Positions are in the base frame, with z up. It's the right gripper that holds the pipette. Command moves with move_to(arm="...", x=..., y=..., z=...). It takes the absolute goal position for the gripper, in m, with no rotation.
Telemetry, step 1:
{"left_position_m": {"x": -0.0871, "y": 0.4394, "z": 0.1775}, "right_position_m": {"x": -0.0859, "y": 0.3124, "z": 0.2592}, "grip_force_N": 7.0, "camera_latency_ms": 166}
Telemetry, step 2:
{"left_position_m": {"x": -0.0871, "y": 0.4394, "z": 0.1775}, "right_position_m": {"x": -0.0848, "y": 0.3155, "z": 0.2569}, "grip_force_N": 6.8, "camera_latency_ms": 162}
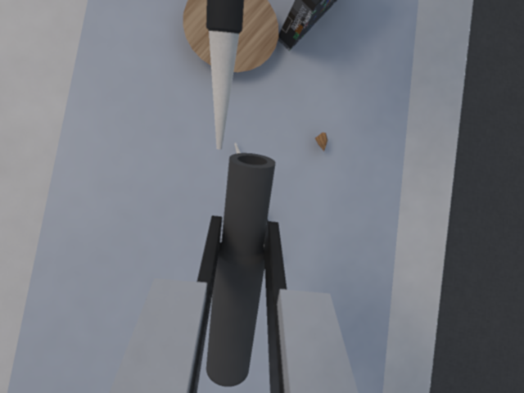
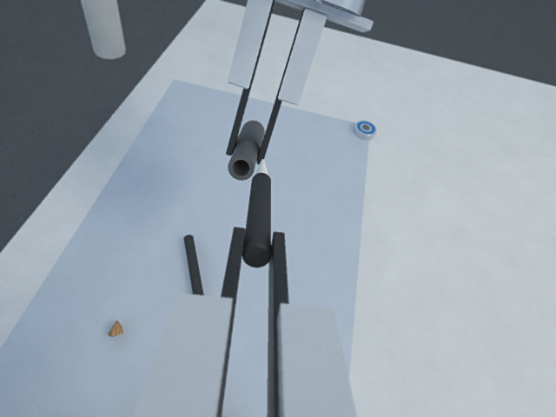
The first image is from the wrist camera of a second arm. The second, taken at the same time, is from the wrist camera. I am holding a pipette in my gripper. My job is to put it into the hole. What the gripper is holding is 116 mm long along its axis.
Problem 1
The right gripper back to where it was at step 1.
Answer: move_to(arm="right", x=-0.0859, y=0.3124, z=0.2592)
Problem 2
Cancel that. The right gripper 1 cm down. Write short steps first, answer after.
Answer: Now at {"x": -0.0848, "y": 0.3155, "z": 0.2569}
Move by {"x": 0.0000, "y": 0.0000, "z": -0.0100}
x: -0.0848 + 0.0000 = -0.0848
y: 0.3155 + 0.0000 = 0.3155
z: 0.2569 - 0.0100 = 0.2469
=> move_to(arm="right", x=-0.0848, y=0.3155, z=0.2469)
